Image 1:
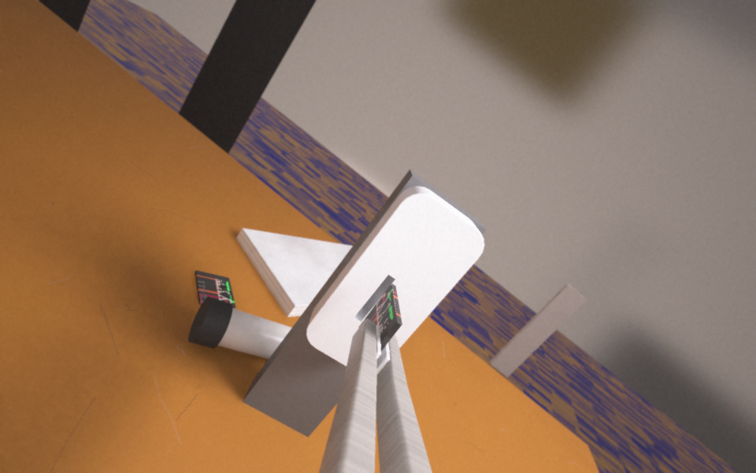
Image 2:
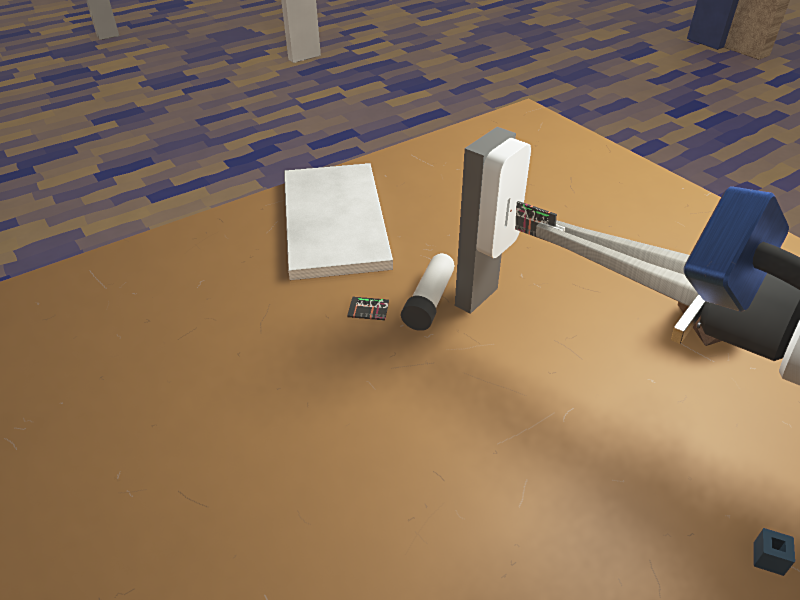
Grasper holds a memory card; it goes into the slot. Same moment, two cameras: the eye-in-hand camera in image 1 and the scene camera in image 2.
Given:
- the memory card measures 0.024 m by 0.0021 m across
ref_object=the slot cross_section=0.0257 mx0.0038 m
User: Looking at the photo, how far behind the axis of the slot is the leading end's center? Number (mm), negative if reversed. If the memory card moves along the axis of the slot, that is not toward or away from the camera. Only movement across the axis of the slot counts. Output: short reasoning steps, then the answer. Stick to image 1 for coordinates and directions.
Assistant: Image 1: leading end at (377, 306), slot at (374, 298)
Image 2: leading end at (516, 215), slot at (507, 213)
Let g be the gap along the axis, d the offset away from image 1's camera, and s the offset to the right in image 1
s ≈ 1.2 mm
In image 1 it looks 3.1 mm out along the axis: 0.48 g + 0.88 d - 0.01 s = 3.1
In image 2 it looks 6.6 mm out along the axis: 0.92 g + 0.38 d + 0.13 s = 6.6
Solving: g = 7.2 mm, d = -0.4 mm
Answer: -0.4
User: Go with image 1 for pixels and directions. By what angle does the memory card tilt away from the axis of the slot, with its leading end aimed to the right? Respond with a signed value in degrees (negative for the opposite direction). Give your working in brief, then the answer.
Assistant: Leading end at (377, 306)
10 mm back along its center line: (377, 318)
If it were straight, that would be at (376, 319)
The difference has a component of 0.9 px to the right
At about 2.56 px/mm, that's 0.9 / 2.56 = 0.4 mm
Its rear end leans asin(0.4 / 10) = 2° that way, so its leading end points to the left
Answer: -2
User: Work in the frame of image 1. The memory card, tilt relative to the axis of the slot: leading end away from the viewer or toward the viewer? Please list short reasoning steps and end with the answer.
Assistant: If it were straight, the memory card would be seen about 30° from end-on
It's seen about 27° from end-on
Its rear end leans 30 - 27 = 3° toward the viewer, so its leading end points away from the viewer
Answer: Away
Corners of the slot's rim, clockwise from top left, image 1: (388, 274), (395, 279), (361, 321), (354, 317)
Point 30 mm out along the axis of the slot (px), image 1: (372, 339)
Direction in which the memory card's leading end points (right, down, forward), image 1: [-0.02, -0.28, 0.96]
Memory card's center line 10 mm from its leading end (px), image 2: (528, 219)
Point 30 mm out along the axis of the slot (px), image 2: (542, 228)
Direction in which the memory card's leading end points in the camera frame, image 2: [-0.76, -0.37, 0.53]
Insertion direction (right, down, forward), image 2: [-0.77, -0.42, 0.49]
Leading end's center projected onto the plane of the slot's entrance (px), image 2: (508, 211)
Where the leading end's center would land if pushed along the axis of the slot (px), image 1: (377, 297)
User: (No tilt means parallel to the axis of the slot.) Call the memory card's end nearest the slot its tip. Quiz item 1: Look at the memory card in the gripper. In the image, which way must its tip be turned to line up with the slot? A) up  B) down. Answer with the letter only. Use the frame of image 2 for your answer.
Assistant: A
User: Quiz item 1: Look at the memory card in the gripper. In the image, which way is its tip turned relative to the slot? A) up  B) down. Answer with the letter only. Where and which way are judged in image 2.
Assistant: B
